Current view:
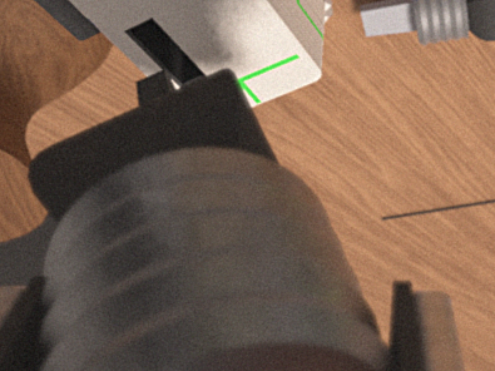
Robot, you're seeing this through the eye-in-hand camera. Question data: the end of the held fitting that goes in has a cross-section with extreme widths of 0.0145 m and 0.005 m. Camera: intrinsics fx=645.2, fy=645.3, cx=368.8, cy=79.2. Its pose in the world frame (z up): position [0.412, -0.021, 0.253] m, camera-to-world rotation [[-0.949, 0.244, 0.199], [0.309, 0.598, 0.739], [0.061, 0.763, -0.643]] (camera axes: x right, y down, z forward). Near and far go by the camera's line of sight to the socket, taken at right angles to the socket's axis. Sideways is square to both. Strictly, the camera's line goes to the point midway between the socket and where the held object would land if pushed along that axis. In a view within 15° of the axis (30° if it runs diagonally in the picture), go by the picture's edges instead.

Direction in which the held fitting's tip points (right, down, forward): [-0.35, -0.46, 0.82]
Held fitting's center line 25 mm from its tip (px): (186, 196)
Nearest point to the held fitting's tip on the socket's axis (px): (151, 101)

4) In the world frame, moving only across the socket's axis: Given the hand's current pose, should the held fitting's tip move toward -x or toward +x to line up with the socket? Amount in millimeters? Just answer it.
2.2 mm +x
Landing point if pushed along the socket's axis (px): (183, 60)

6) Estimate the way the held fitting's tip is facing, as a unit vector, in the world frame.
[0.38, 0.22, -0.90]
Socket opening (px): (167, 54)
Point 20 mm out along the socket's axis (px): (140, 135)

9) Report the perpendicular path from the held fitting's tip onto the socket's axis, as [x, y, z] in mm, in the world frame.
[2.2, -2.1, -0.3]

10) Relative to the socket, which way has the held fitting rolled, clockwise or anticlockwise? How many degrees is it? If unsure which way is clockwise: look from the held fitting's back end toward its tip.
13.1° clockwise

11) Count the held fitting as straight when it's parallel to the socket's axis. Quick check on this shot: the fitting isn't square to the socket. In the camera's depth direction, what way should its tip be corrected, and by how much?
Toward the camera, 19.4°

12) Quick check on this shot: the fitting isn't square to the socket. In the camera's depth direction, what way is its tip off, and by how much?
Away from the camera, 19.4°
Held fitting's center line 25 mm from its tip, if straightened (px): (131, 231)

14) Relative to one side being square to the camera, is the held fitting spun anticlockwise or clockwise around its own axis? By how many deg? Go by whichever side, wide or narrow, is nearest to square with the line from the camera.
16.2° anticlockwise

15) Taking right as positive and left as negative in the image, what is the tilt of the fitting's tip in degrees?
-12.8°

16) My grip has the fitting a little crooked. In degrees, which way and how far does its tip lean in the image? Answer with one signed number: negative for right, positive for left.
12.8°
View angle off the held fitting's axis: 30.4°

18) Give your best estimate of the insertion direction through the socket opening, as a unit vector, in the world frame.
[0.00, 0.14, -0.99]
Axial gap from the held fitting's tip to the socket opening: 12.2 mm
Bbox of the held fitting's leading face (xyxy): [137, 68, 199, 142]
